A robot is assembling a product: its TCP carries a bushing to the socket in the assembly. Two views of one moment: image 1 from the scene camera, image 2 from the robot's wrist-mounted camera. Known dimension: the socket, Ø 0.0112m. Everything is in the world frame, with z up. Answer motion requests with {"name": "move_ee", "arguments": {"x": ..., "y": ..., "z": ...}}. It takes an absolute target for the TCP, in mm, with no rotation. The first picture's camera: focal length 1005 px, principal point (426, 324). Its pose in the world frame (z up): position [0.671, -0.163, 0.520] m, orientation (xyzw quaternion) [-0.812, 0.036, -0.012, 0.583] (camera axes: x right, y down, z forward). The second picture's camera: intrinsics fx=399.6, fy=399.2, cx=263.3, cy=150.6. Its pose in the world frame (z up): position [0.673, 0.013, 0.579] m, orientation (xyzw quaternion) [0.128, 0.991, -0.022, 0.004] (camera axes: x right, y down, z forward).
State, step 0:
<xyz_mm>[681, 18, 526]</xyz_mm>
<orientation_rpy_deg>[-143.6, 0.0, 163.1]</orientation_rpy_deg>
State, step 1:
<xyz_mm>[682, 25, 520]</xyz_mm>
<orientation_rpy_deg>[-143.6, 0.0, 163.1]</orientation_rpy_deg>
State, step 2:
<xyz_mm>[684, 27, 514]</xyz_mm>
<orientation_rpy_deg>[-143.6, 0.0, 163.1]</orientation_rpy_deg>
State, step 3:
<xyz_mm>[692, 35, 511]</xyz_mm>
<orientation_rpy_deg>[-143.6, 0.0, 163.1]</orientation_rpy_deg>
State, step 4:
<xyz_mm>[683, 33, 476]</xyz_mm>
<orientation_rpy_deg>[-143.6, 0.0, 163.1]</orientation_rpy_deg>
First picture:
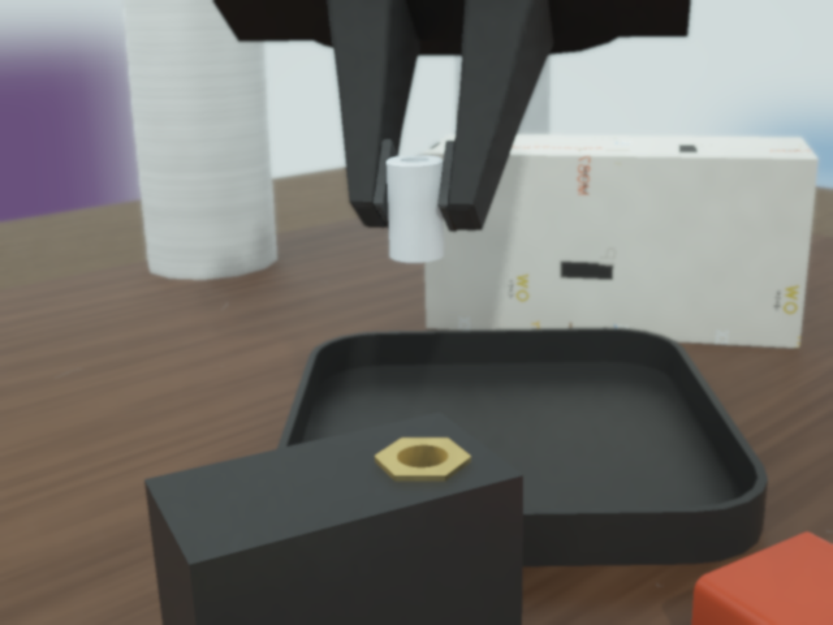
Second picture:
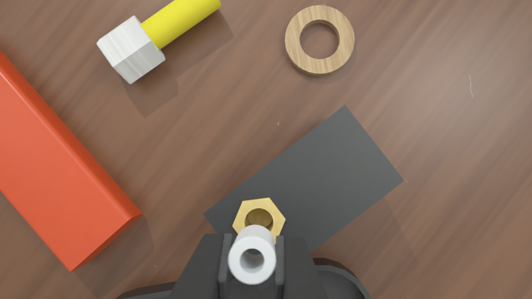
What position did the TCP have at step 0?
[681, 18, 526]
